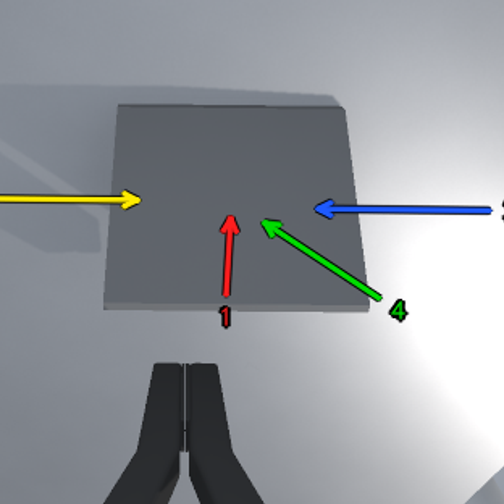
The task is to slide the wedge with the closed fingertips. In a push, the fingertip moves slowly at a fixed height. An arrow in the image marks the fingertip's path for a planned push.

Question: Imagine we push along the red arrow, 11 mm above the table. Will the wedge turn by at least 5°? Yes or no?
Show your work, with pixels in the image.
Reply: The push goes from (226, 294) to (230, 218).
In the image, it goes mostly up.
The center of mass is at (230, 206). Projected to the push's height, it's at (229, 201).
The push's line passes through the center of mass.
Pushing up, through the center of mass, slides it with almost no turn.
Answer: No
